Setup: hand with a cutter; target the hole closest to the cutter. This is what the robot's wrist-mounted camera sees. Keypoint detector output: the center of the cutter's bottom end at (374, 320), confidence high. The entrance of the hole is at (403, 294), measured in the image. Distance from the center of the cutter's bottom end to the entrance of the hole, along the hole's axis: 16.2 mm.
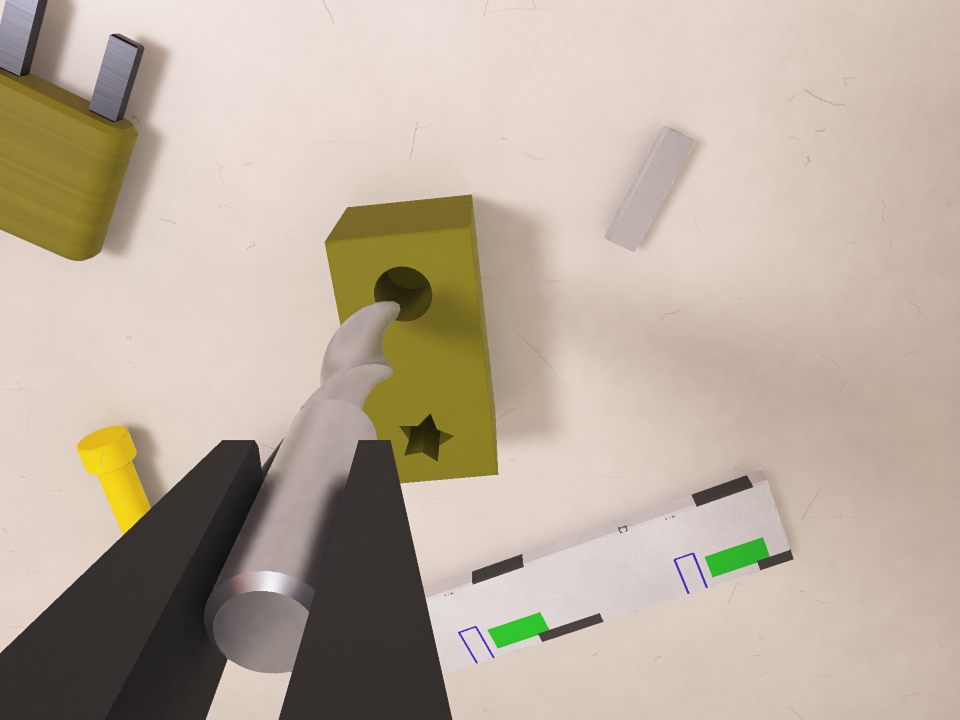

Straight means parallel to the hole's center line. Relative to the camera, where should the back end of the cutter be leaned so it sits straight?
Away from the camera

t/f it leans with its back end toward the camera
true

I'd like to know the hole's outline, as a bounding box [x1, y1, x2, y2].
[373, 266, 432, 321]

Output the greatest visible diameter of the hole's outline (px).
59 px

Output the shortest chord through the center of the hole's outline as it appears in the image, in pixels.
54 px

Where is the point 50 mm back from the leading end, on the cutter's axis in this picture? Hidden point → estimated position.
(332, 439)

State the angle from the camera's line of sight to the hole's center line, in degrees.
21°

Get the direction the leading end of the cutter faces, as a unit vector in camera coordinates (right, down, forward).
[-0.01, -0.38, 0.93]

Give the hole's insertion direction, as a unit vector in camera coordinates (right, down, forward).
[0.00, -0.41, 0.91]

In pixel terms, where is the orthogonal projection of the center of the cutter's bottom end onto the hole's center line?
(396, 321)

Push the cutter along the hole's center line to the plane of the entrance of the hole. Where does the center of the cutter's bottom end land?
(383, 293)
